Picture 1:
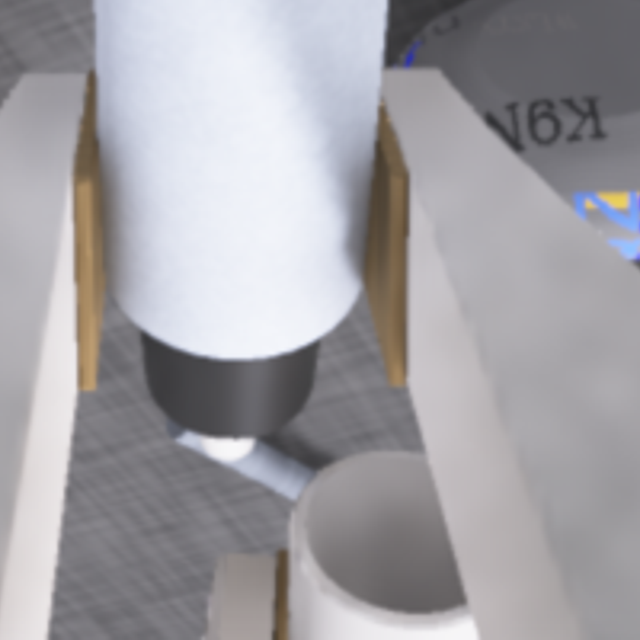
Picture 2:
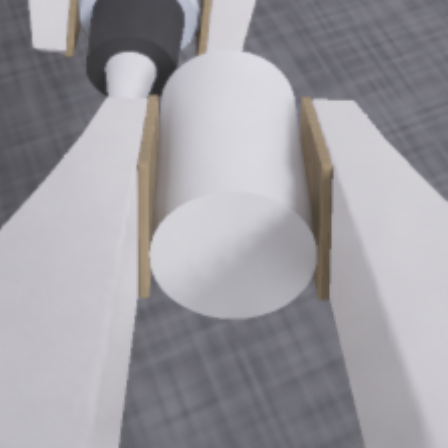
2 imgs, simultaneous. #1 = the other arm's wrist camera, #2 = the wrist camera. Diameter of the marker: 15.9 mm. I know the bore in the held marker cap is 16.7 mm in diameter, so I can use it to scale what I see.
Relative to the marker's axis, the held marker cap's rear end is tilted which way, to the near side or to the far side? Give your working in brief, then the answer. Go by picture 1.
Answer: Leading end at (404, 531)
10 mm back along its center line: (399, 625)
If it were straight, that would be at (395, 606)
The difference has a component of 20.0 px to the near side
At about 11.15 px/mm, that's 20.0 / 11.15 = 1.8 mm
Its rear end leans asin(1.8 / 10) = 10° that way, so its leading end points to the far side
So: near side
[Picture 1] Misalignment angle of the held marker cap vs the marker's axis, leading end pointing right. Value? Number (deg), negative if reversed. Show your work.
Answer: Leading end at (404, 531)
10 mm back along its center line: (399, 625)
If it were straight, that would be at (395, 606)
The difference has a component of 4.6 px right
At about 11.79 px/mm, that's 4.6 / 11.79 = 0.4 mm
Its rear end leans asin(0.4 / 10) = 2° that way, so its leading end points left
So: -2
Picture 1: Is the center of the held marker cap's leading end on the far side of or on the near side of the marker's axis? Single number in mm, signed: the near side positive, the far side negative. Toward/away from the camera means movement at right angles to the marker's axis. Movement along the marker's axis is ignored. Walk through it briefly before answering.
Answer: Picture 1: leading end at (404, 531), marker at (227, 435)
Picture 2: leading end at (227, 106), marker at (125, 110)
Let g be the gap along the axis, d the offset away from picture 1's camera, and s the offset to the right in picture 1
s ≈ 15.5 mm
In picture 1 it looks 6.6 mm out along the axis: 0.62 g - 0.78 d + 0.07 s = 6.6
In picture 2 it looks -2.4 mm out along the axis: 0.74 g + 0.67 d - 0.13 s = -2.4
Solving: g = 3.4 mm, d = -4.4 mm
So: +4.4
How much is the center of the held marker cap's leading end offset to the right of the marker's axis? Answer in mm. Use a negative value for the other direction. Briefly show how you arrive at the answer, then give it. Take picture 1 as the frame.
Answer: Leading end at (404, 531), marker at (227, 435)
Gap along the axis ≈ 3.4 mm
Pushed straight on, it lands at (407, 504)
Its miss has a component of 184.4 px right
Scale that way ≈ 11.9 px/mm
Offset = 184.4 / 11.9 = 15.5 mm
So: +15.5
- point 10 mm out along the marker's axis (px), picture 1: (225, 511)
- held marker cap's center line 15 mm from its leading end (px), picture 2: (230, 177)
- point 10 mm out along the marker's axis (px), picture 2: (118, 163)
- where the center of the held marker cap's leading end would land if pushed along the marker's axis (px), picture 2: (227, 88)
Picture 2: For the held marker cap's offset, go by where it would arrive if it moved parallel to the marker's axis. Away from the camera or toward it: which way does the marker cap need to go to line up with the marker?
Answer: away
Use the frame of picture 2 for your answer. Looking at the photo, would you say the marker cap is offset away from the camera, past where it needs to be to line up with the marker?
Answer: No
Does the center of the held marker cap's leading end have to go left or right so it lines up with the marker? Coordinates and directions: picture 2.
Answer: left
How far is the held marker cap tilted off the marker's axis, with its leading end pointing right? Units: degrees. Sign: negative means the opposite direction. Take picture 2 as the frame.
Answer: -1
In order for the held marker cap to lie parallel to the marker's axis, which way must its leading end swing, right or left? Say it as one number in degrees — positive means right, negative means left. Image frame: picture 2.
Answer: +1
